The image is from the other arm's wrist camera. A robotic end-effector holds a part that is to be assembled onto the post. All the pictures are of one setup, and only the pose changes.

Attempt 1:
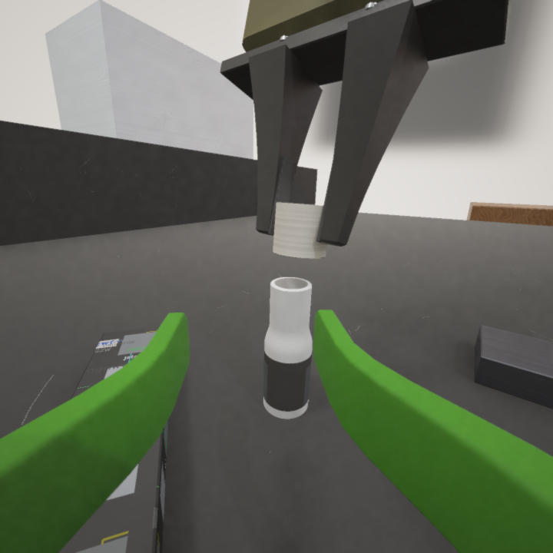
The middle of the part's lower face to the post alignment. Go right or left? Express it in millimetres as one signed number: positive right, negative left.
-2.6
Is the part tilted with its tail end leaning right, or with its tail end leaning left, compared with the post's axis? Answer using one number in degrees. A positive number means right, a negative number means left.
2

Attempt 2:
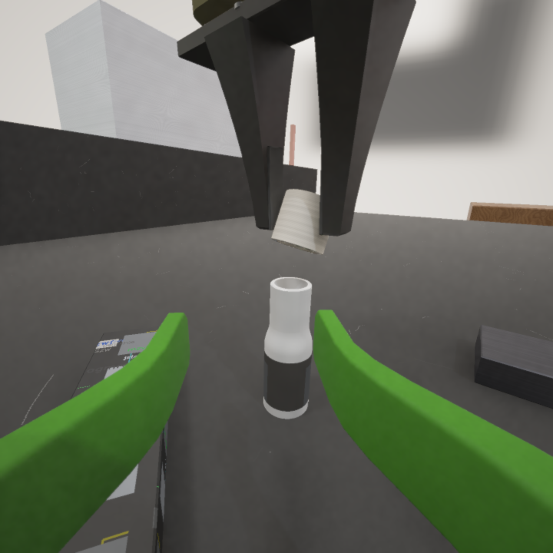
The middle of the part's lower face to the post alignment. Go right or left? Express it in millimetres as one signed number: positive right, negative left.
-1.5
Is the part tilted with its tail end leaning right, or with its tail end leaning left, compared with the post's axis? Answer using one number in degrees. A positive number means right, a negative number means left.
15
